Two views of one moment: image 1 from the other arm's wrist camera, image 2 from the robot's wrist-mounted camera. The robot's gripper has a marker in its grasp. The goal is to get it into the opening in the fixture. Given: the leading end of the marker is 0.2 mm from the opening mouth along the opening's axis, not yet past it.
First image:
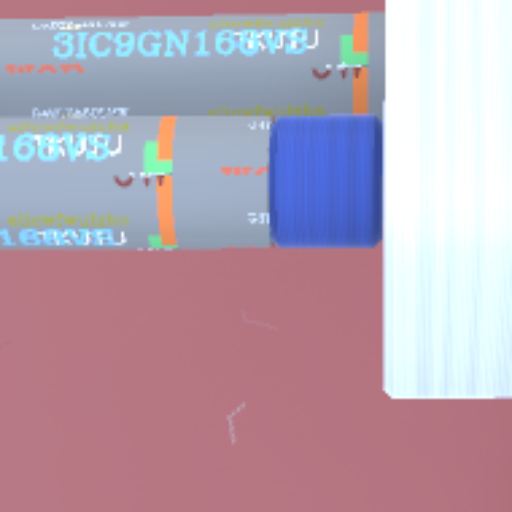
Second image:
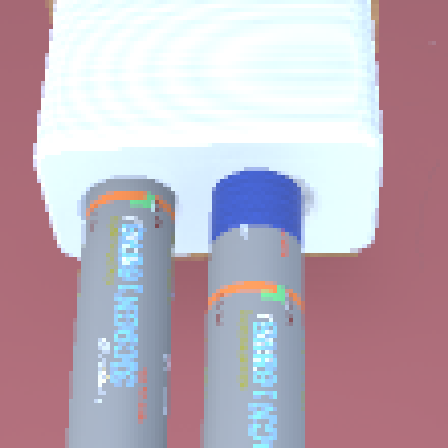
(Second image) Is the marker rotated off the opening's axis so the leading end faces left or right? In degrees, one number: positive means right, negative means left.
1
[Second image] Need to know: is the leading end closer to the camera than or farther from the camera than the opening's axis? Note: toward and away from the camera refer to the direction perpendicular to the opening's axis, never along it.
Closer
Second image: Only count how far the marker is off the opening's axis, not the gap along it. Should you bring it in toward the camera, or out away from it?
Out away from it
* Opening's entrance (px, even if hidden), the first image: (384, 211)
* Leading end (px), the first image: (383, 182)
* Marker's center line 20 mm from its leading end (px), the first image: (219, 182)
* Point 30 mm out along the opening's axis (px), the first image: (142, 214)
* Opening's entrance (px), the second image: (266, 204)
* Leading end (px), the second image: (257, 194)
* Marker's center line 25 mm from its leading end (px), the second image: (255, 308)
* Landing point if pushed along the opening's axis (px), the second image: (257, 193)
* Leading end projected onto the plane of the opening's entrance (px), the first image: (385, 182)
